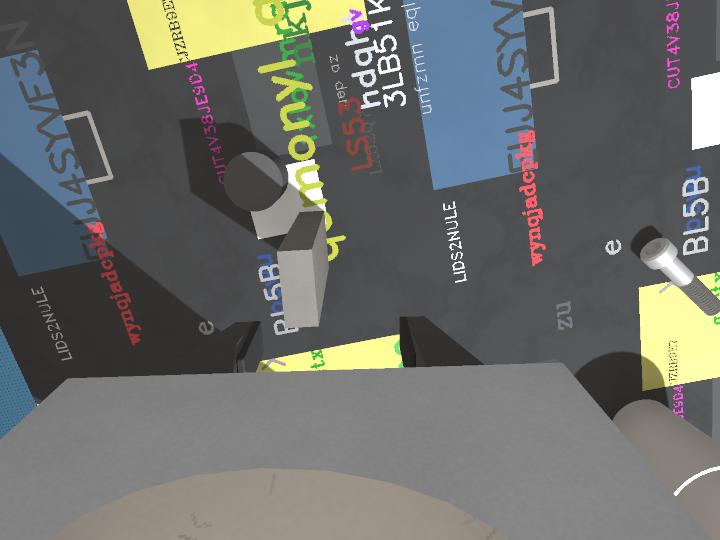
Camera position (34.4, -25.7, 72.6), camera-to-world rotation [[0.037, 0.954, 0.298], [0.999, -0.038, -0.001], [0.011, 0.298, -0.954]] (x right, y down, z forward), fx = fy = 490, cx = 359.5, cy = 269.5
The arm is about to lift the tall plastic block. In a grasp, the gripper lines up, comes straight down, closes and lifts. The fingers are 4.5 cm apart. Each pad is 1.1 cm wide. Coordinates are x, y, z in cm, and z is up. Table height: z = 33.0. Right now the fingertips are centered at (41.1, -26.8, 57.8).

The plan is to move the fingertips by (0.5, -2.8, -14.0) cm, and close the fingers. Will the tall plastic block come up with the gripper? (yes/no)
yes

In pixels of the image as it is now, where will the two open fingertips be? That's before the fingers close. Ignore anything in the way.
(258, 247) and (333, 244)
